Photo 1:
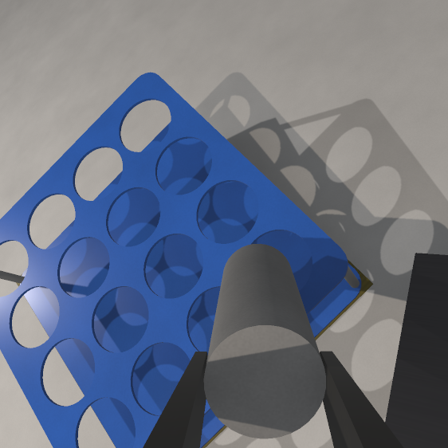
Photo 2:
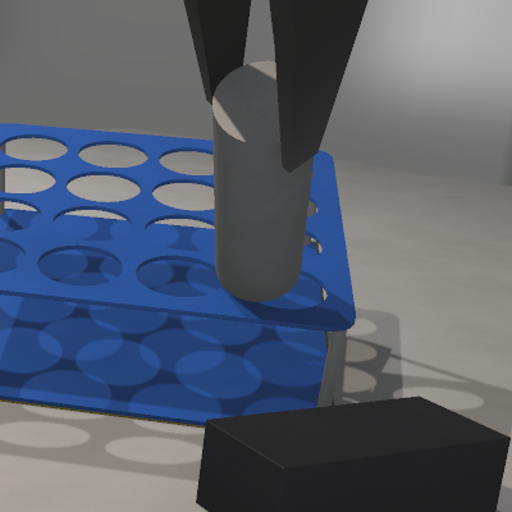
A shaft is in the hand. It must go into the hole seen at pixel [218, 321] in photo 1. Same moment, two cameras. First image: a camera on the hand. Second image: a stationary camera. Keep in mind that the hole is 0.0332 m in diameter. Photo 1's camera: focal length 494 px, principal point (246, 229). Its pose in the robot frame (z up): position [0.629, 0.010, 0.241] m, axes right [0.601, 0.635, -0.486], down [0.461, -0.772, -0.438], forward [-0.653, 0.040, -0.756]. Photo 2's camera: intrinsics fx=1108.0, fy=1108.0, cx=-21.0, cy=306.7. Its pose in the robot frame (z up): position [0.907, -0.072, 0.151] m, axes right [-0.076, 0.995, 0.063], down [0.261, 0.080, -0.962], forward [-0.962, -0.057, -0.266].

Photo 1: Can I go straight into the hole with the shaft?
Not yet. Tilt the shaft's rear end 17 deg up in the image and 29 deg away from the camera, pivoting on its tip. Shift the shaft 25 mm down in the image and 13 mm away from the camera. Then push it straight in.
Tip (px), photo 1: (257, 277)
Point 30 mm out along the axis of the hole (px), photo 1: (190, 313)
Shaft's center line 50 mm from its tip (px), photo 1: (260, 317)
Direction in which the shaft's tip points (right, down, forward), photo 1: [0.00, -0.18, 0.98]
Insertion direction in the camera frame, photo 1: [0.33, 0.28, 0.90]
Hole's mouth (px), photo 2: (179, 275)
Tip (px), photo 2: (257, 265)
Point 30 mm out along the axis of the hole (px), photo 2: (187, 203)
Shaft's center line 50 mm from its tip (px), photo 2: (261, 190)
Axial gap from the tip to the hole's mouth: 9 mm
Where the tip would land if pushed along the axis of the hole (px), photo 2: (254, 285)
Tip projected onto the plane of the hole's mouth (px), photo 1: (263, 281)
